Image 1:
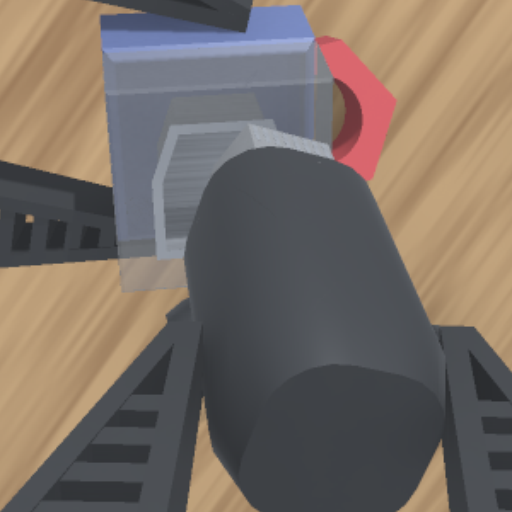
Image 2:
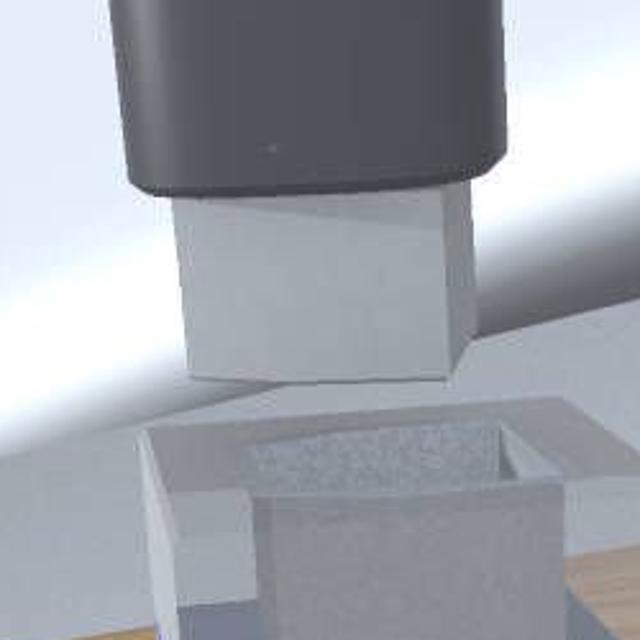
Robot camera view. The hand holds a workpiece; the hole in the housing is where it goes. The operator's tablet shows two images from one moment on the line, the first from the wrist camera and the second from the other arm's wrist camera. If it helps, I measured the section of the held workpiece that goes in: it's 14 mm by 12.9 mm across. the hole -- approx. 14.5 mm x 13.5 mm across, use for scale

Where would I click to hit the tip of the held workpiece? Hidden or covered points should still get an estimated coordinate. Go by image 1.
(266, 189)

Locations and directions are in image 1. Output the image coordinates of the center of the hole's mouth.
(223, 190)

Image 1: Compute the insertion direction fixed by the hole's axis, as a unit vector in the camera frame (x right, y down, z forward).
[-0.16, -0.52, 0.84]

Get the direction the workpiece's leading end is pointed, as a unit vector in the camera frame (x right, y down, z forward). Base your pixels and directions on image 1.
[-0.16, -0.50, 0.85]

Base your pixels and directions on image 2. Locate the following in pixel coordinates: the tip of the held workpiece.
(336, 359)

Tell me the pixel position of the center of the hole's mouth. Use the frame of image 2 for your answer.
(395, 457)

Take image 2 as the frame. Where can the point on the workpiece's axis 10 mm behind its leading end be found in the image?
(322, 168)

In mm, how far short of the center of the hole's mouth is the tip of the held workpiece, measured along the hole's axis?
4.6 mm

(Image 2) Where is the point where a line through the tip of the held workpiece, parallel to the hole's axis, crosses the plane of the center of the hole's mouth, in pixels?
(340, 443)

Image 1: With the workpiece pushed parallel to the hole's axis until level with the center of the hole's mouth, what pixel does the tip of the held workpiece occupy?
(261, 170)

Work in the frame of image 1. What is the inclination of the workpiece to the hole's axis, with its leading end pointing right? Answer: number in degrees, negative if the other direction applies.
0

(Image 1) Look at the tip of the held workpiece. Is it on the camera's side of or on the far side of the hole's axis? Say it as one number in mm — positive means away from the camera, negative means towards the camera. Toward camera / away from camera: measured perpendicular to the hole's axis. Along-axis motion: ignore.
-1.4

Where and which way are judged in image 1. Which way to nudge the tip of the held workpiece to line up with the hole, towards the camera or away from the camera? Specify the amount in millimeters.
1.4 mm away

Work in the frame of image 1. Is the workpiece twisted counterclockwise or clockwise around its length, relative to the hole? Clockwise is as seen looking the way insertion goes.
clockwise

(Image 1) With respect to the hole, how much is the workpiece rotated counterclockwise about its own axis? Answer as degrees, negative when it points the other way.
-20

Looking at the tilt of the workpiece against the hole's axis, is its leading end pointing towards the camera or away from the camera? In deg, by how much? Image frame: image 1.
1° away
